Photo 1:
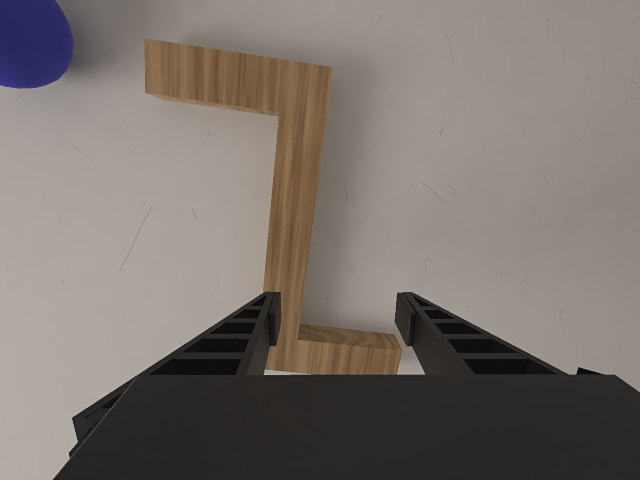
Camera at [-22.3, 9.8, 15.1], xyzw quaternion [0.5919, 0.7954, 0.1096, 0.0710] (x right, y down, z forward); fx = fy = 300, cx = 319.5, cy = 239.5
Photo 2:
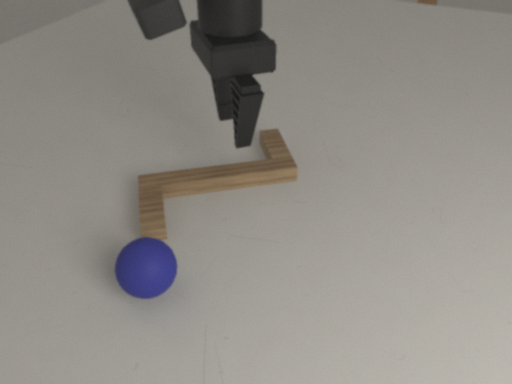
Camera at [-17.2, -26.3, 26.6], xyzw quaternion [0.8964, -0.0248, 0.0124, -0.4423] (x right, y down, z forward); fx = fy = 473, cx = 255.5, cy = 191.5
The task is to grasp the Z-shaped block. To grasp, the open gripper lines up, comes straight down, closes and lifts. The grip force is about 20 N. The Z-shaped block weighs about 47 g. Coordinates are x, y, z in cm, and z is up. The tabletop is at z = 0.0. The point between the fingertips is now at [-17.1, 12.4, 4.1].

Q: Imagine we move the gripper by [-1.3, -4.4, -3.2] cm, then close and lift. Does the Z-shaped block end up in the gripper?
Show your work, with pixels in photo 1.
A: Open fingertips: [208, 227] and [303, 228]
Their height above the table: 0.9 cm
Way in: a finger hits the Z-shaped block at [307, 218].
Answer: No
